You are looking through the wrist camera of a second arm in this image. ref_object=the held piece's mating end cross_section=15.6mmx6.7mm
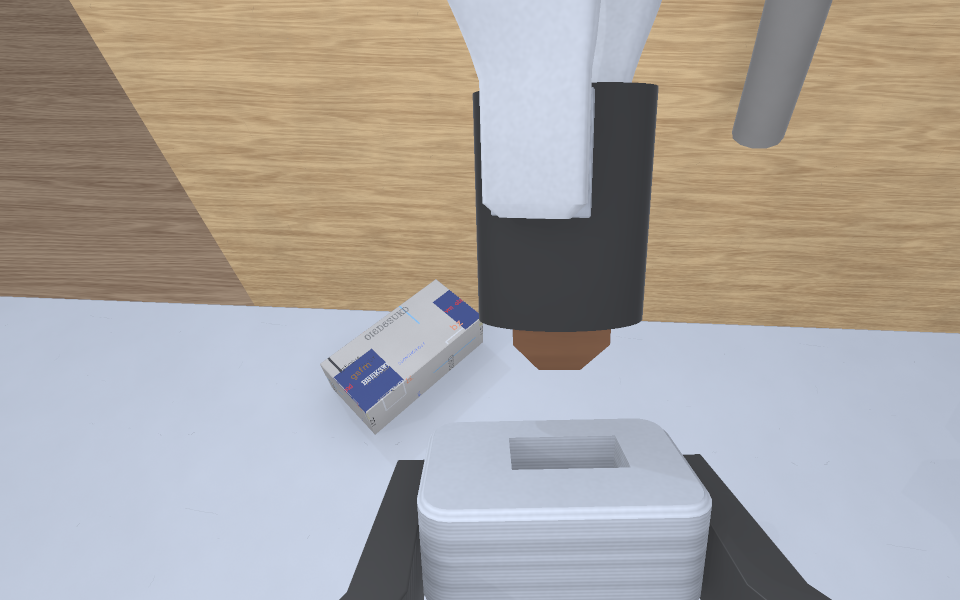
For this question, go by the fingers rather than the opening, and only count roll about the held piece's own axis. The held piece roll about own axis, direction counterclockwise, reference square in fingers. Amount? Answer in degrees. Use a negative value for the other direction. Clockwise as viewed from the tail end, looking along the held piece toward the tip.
25
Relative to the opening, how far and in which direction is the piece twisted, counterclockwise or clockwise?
It's twisted 3° clockwise.
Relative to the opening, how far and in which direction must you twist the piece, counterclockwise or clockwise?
Twist it 3° counterclockwise.
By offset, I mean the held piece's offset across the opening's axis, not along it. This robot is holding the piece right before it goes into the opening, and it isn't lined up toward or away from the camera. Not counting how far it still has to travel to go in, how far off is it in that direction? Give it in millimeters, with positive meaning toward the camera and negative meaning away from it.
-10.9 mm
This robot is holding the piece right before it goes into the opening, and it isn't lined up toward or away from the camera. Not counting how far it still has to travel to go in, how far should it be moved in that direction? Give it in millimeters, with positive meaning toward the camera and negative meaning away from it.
+10.9 mm
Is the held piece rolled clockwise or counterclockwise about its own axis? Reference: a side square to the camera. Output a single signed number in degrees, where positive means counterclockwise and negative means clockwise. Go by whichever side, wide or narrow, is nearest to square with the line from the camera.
6
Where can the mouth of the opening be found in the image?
[566, 451]
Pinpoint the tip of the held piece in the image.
[558, 366]
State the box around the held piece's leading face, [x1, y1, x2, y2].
[537, 362, 580, 370]
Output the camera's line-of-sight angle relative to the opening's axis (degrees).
57
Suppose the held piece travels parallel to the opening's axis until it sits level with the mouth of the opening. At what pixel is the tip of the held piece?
[557, 416]
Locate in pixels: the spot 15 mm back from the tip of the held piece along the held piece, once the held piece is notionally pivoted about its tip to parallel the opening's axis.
[560, 281]
